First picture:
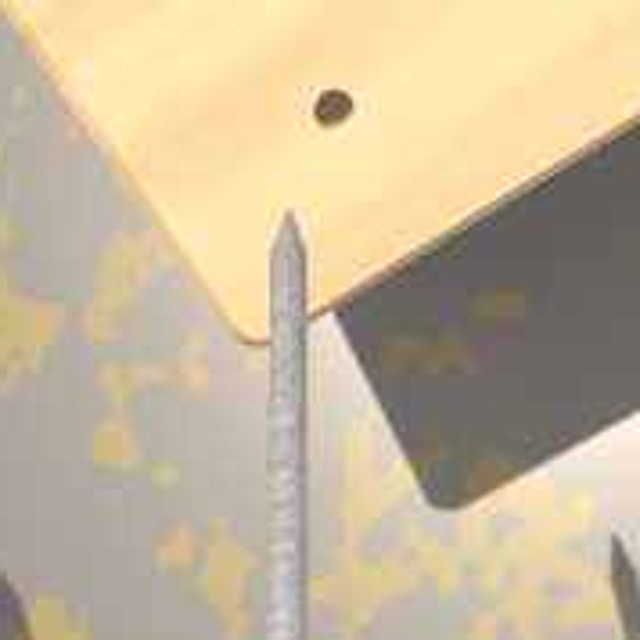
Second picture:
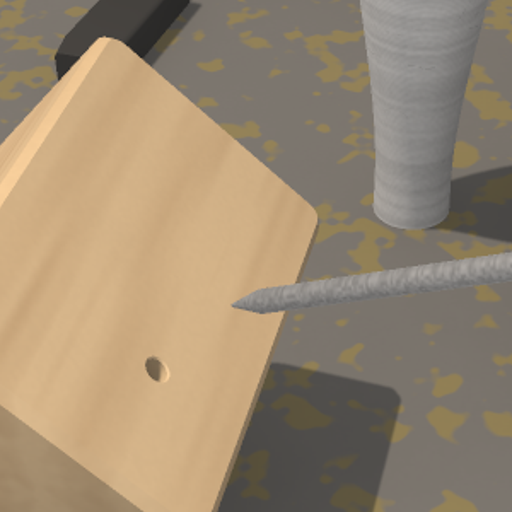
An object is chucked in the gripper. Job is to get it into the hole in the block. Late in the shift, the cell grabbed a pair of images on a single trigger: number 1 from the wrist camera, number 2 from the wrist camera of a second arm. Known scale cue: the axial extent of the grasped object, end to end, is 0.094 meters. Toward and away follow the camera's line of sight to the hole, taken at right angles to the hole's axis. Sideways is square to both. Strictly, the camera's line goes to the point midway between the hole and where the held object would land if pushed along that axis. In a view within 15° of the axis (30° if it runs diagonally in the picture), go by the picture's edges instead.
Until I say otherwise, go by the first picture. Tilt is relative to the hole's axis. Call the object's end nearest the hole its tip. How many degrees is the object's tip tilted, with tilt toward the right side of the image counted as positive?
2°
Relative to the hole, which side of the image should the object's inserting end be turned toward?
Left
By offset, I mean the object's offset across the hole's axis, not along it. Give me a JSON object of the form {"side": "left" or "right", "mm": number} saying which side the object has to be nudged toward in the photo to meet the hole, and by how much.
{"side": "right", "mm": 3.3}
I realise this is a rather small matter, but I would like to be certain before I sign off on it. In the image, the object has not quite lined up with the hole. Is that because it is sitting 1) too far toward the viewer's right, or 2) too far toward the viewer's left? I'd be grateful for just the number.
2
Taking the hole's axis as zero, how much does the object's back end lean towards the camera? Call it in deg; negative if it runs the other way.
-23
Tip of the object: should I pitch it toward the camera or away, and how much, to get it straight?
Away, 23°
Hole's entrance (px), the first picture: (334, 112)
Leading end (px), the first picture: (288, 211)
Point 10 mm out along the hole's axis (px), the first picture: (338, 170)
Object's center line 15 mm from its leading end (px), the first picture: (287, 405)
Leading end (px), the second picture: (232, 305)
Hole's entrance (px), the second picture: (157, 369)
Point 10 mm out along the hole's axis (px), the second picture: (216, 323)
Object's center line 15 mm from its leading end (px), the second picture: (363, 287)
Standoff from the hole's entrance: 0.0155 m
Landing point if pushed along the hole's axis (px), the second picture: (137, 379)
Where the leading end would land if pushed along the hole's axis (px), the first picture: (287, 116)
